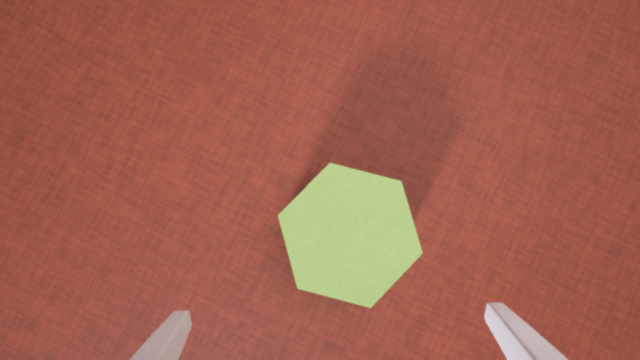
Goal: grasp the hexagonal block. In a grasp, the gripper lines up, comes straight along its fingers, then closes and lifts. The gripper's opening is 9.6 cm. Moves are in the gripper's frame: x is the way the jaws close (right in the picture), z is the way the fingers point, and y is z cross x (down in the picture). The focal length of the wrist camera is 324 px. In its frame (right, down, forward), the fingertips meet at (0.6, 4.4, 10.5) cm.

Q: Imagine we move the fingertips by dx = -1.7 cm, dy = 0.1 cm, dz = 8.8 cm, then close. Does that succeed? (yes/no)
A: no
